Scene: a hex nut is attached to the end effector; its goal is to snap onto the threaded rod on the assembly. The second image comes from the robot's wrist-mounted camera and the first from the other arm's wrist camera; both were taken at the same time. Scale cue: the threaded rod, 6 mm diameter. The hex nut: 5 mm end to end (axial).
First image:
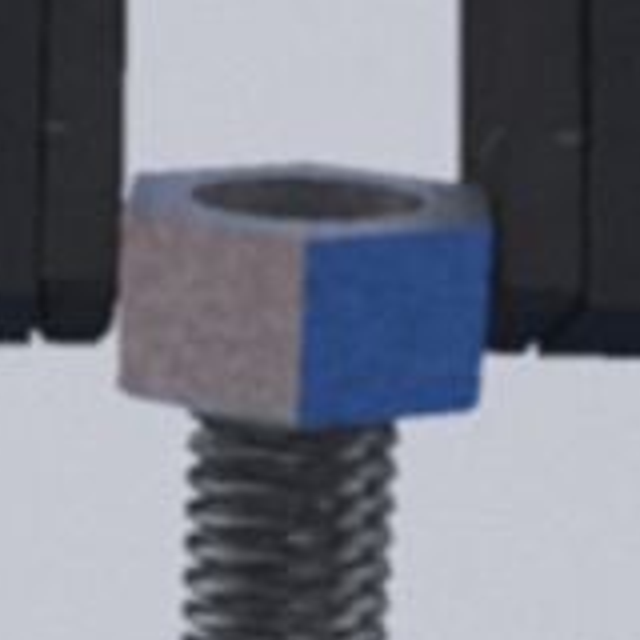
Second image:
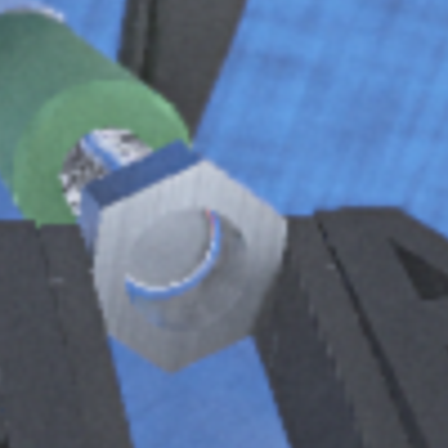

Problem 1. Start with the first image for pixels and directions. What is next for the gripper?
It's lined up and straight, so slide it straight on.
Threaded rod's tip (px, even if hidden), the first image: (295, 387)
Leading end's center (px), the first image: (297, 381)
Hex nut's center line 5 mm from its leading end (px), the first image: (306, 201)
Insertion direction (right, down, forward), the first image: [-0.02, 0.96, 0.27]
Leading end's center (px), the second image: (162, 240)
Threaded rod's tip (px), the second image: (163, 238)
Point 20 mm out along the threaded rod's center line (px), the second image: (285, 379)
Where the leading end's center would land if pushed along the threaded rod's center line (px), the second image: (161, 240)
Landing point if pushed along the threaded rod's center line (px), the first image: (297, 386)
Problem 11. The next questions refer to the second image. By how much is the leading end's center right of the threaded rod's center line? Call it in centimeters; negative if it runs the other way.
0.0
